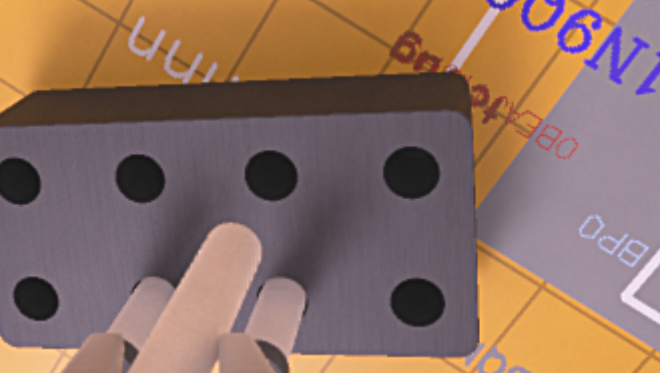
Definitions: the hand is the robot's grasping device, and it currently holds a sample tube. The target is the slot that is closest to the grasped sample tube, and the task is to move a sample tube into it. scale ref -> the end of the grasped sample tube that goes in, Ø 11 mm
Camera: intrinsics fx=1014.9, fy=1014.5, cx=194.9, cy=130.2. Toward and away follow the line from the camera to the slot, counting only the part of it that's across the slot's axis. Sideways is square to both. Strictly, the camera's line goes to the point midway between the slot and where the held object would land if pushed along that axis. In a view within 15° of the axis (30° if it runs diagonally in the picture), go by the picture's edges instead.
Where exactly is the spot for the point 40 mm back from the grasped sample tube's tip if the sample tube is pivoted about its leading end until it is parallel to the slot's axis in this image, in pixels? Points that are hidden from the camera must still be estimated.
(182, 350)
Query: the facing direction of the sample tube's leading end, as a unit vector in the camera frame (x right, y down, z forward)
[0.23, -0.28, 0.93]
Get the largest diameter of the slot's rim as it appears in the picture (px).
54 px
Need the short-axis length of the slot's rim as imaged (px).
50 px
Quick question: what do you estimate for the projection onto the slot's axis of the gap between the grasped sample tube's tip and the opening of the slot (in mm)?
43.4 mm
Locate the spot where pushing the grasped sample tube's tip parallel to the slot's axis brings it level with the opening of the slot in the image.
(271, 173)
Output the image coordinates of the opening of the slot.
(271, 175)
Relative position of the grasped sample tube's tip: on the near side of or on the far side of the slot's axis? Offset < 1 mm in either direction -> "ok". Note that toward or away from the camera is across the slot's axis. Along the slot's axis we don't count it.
ok
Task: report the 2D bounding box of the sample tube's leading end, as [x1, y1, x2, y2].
[209, 223, 259, 271]
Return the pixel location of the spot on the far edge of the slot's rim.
(259, 198)
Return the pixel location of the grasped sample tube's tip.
(234, 248)
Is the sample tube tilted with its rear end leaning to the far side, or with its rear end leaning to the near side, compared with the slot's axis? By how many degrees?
0 degrees
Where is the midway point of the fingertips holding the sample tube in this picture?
(170, 345)
